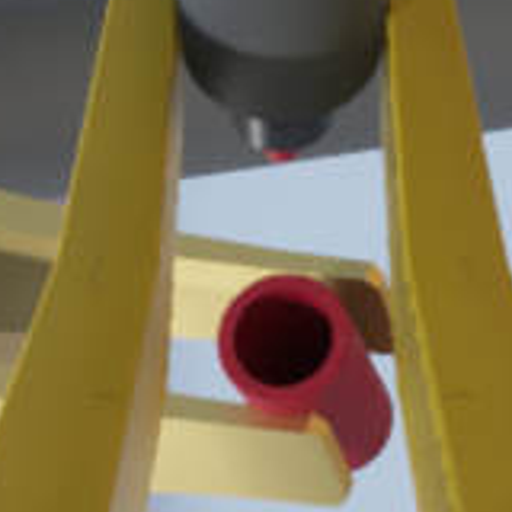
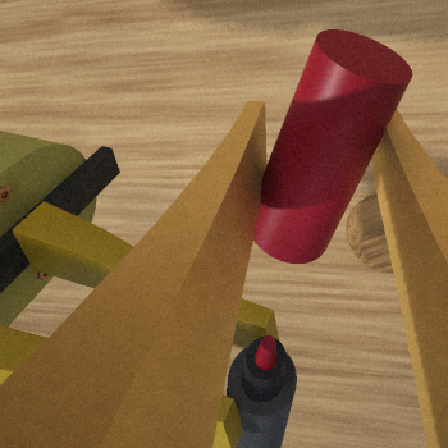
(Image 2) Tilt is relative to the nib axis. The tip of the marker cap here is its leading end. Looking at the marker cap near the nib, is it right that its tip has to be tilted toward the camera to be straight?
No
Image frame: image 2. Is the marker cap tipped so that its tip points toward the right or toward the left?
Its tip points toward the left.
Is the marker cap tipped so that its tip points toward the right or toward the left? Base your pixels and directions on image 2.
Its tip points toward the left.
